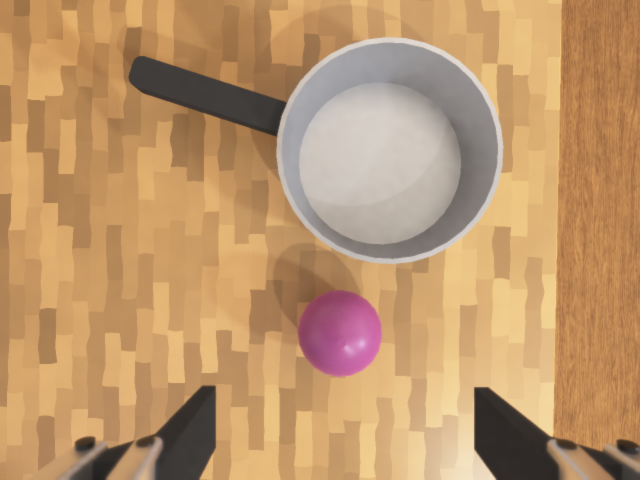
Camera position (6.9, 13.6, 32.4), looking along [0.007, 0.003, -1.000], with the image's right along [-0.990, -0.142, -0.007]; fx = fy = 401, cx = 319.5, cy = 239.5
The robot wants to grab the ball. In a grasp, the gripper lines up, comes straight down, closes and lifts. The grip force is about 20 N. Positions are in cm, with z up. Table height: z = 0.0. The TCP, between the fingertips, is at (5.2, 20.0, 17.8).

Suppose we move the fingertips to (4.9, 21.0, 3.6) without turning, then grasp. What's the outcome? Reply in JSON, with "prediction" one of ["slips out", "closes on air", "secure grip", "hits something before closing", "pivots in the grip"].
{"prediction": "secure grip"}

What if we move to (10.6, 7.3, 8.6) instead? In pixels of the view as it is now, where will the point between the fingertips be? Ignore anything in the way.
(276, 125)

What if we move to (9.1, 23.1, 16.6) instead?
(232, 469)
